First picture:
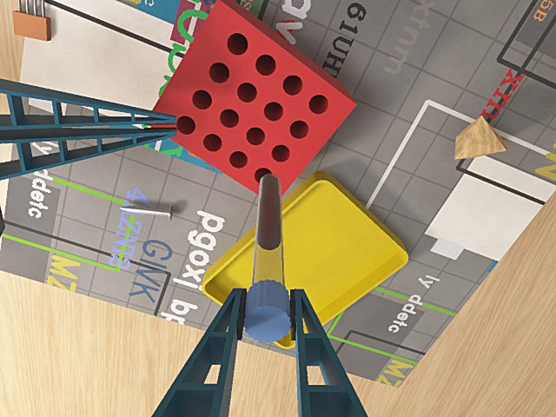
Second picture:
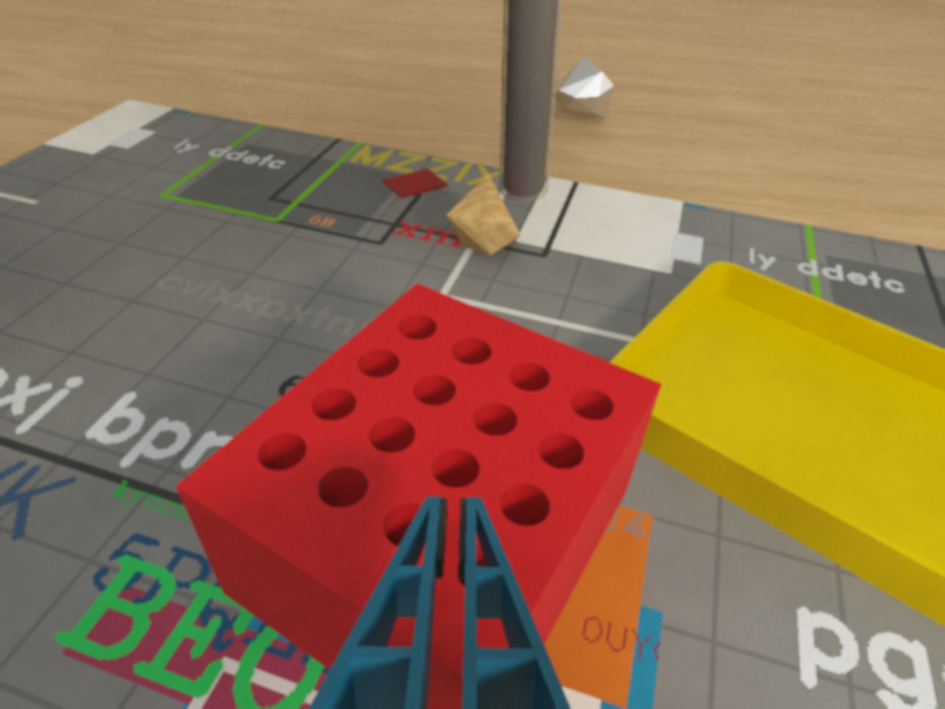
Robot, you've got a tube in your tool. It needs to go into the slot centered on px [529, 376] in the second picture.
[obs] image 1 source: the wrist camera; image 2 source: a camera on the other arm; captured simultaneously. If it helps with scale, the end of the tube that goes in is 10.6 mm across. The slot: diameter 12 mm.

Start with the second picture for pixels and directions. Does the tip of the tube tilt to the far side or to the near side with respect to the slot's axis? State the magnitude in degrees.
0.6 degrees to the near side

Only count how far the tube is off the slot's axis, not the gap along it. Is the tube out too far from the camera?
No

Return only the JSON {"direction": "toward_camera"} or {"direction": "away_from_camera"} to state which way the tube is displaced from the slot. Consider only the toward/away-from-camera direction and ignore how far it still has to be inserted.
{"direction": "toward_camera"}
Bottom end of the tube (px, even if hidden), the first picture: (270, 182)
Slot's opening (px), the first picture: (280, 153)
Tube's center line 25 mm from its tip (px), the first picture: (269, 203)
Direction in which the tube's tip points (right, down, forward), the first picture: [-0.01, -0.42, 0.91]
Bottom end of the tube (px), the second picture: (523, 191)
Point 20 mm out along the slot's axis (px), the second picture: (536, 323)
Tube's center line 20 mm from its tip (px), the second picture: (528, 98)
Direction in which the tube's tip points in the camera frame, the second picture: [0.01, 0.75, 0.66]
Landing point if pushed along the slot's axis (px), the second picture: (503, 389)
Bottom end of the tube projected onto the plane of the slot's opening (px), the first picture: (272, 141)
